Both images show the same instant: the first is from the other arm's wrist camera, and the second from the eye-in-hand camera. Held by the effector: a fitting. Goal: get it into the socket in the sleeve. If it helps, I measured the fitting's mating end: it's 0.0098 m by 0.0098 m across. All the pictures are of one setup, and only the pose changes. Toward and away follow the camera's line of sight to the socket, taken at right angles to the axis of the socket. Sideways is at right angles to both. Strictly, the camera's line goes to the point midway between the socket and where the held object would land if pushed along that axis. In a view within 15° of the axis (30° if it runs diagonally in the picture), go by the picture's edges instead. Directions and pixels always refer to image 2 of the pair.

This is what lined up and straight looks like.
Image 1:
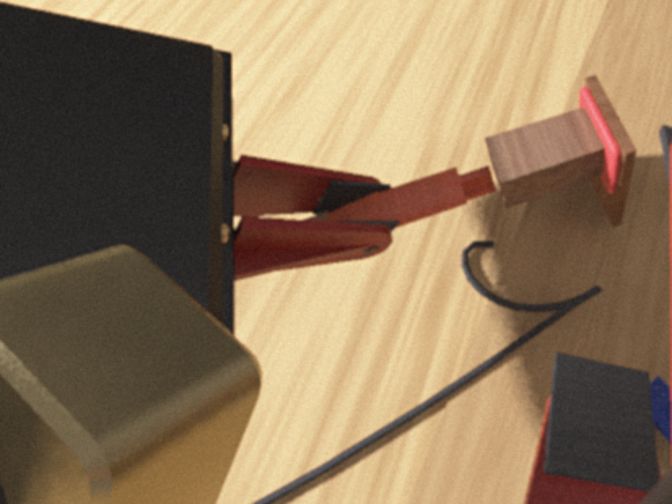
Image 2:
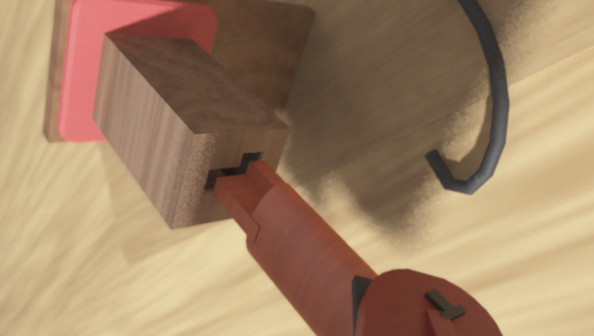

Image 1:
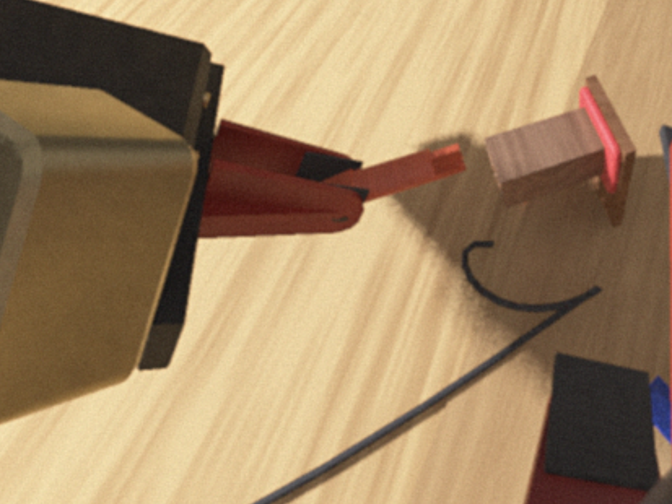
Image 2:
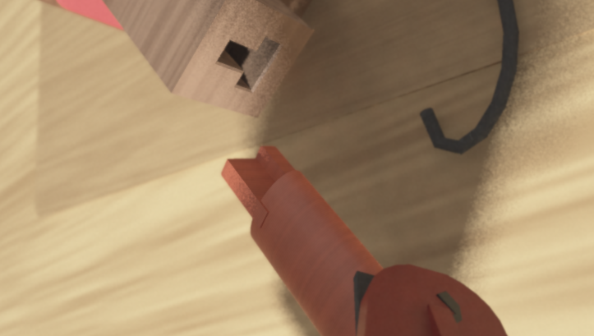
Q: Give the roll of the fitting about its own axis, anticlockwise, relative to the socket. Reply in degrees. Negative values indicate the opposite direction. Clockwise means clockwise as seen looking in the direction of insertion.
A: +11
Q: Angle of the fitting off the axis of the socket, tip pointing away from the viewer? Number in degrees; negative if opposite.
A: 0
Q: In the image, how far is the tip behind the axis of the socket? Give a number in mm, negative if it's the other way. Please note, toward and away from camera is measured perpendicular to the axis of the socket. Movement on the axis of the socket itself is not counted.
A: +10.8
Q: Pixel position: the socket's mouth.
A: (246, 60)
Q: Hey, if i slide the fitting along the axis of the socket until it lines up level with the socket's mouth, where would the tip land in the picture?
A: (220, 133)
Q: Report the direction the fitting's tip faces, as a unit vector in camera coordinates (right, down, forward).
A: [-0.57, -0.62, 0.54]
